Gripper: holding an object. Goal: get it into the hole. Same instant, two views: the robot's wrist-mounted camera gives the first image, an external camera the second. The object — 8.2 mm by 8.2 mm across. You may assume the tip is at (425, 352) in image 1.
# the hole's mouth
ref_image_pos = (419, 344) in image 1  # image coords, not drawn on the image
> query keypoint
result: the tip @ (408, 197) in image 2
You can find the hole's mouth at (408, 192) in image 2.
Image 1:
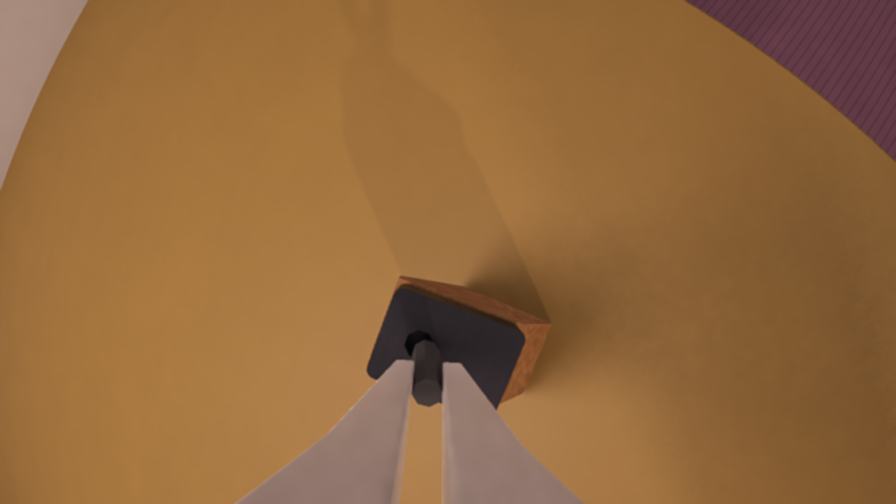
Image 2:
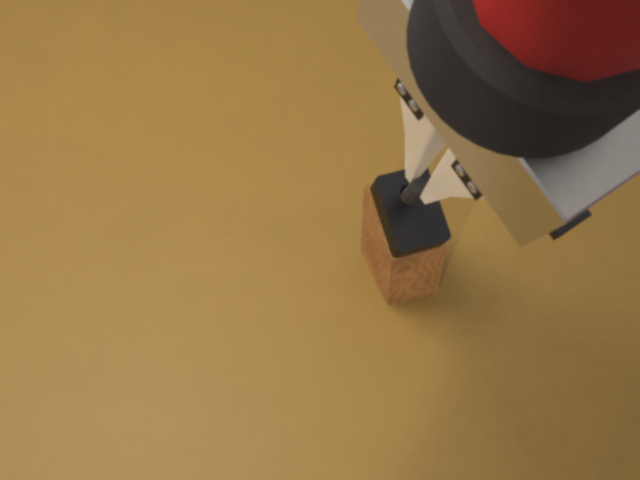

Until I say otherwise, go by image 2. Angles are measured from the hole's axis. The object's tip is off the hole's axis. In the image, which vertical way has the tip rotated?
Up
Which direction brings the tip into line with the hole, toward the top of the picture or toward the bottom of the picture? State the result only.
Up
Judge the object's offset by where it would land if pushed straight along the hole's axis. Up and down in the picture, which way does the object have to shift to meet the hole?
Up
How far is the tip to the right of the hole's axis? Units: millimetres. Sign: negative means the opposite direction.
-0.5
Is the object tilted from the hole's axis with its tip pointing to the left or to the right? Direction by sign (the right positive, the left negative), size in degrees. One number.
5
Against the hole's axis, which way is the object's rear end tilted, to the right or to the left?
Left
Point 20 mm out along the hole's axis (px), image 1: (417, 360)
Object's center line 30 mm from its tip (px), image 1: (427, 392)
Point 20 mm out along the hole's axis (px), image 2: (418, 180)
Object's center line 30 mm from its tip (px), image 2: (418, 185)
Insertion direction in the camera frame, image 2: [-0.14, 0.24, 0.96]
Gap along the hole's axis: 0.8 mm
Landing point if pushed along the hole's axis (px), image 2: (407, 197)
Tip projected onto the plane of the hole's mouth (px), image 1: (426, 351)
